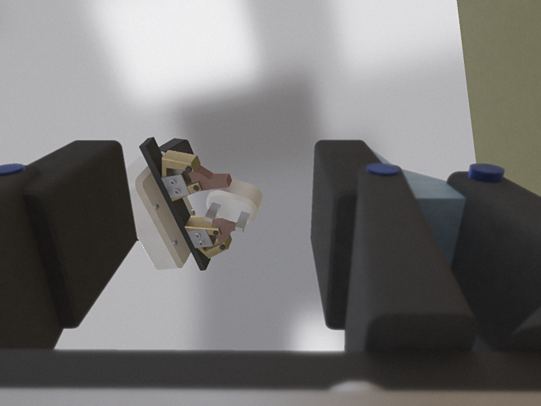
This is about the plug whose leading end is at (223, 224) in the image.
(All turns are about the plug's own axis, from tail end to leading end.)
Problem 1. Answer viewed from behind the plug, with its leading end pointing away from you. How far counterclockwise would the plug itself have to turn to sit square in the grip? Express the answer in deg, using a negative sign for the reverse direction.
-30
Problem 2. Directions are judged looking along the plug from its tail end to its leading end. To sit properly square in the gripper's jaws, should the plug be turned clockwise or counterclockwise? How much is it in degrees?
clockwise, 30 deg
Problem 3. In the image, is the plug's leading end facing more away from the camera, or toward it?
toward
